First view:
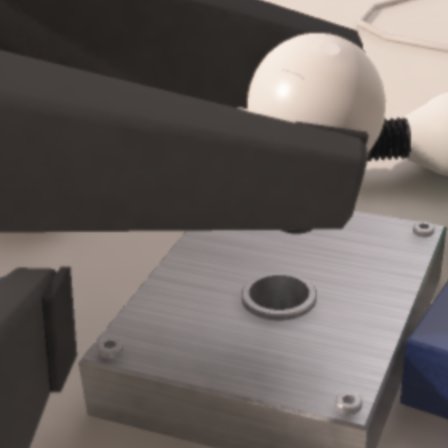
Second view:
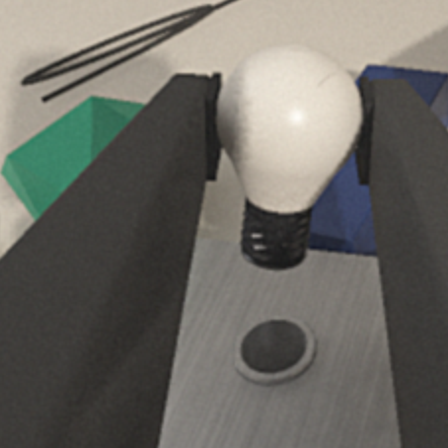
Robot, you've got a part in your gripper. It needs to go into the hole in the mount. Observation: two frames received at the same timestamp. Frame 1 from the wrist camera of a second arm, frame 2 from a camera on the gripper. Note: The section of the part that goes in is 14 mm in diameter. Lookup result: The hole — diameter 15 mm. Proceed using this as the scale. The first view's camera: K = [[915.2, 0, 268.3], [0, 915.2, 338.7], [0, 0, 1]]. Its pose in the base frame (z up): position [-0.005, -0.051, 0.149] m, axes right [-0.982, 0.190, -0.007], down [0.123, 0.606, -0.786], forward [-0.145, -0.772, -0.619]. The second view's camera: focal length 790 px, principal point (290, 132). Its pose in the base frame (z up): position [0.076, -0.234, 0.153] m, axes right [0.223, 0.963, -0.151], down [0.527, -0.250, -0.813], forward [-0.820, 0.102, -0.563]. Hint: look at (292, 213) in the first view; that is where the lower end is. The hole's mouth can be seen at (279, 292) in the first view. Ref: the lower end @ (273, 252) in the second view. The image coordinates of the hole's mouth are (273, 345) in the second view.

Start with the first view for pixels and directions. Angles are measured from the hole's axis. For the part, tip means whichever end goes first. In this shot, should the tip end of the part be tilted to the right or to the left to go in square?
It should be tilted to the right.
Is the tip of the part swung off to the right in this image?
No.
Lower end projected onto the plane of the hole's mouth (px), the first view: (291, 301)
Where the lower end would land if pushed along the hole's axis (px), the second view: (291, 333)
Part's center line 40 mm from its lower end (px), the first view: (325, 66)
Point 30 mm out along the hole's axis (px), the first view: (279, 183)
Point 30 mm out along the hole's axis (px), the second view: (248, 245)
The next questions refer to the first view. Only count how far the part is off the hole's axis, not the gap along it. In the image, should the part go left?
Yes
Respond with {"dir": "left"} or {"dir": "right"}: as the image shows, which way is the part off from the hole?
{"dir": "right"}
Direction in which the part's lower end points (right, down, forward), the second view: [-0.11, 0.90, 0.43]
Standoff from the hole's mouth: 2.5 cm
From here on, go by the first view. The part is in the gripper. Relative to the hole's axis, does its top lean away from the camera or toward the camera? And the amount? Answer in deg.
Toward, 15°
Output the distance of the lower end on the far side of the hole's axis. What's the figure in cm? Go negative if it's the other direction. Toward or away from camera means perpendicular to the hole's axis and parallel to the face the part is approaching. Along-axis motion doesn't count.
-0.4
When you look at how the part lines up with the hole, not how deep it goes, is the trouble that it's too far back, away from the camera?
No
